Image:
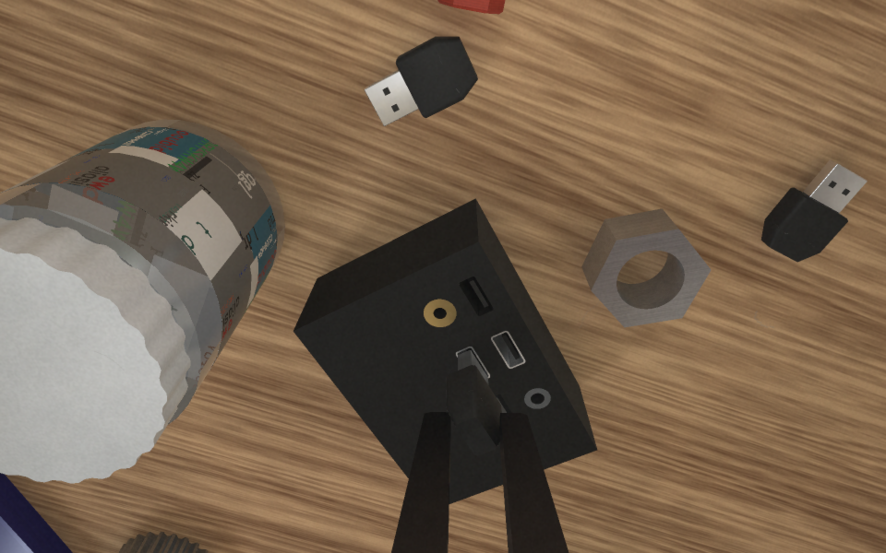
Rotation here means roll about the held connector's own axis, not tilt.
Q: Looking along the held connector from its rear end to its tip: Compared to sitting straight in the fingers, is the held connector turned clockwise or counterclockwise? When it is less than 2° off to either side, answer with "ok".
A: Counterclockwise
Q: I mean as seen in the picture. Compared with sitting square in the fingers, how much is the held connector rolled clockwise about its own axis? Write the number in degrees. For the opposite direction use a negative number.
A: -28
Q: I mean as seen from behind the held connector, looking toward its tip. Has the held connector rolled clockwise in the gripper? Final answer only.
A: No
